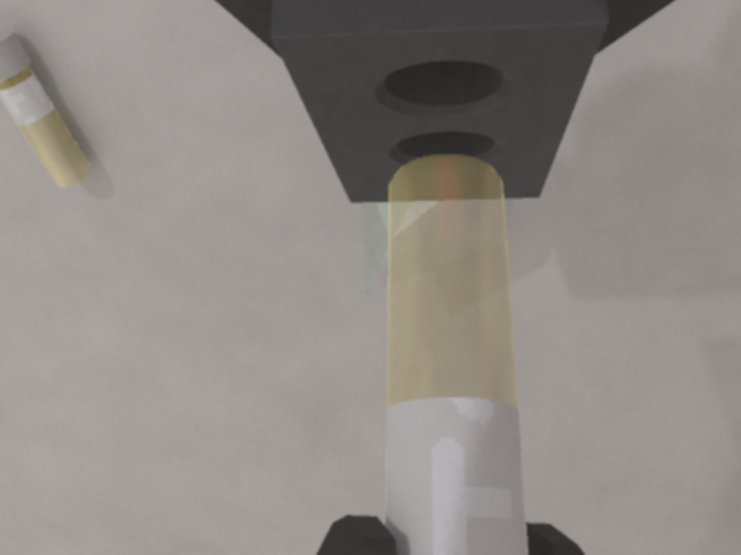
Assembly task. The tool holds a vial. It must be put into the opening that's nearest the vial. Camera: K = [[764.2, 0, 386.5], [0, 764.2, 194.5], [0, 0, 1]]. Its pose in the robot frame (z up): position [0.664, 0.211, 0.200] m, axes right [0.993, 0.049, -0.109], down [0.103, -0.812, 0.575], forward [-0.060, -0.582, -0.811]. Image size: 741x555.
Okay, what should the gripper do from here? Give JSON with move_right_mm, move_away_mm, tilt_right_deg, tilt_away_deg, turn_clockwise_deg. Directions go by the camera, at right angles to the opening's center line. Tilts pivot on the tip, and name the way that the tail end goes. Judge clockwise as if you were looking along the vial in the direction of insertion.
{"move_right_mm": 0.2, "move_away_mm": 4.3, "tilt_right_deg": 0, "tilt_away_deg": 11, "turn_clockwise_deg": 0}
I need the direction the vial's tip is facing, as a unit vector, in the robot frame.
[-0.11, 0.46, -0.88]
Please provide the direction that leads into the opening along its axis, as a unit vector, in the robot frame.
[-0.12, 0.62, -0.78]
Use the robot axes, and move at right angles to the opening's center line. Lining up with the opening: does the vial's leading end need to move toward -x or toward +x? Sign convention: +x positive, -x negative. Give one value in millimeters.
0.4
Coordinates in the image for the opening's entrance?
[444, 92]
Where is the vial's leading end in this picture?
[445, 179]
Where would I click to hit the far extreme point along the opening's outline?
[445, 114]
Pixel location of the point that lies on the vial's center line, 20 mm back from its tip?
[450, 369]
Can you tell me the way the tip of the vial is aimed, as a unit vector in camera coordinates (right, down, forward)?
[0.01, -0.89, 0.45]
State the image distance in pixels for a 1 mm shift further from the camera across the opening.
3.6
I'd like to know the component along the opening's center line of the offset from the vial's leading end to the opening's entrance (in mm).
11.8 mm
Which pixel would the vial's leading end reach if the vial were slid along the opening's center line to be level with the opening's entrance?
[442, 76]
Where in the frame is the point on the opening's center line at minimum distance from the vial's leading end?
[447, 191]
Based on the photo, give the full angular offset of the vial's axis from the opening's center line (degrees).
11°
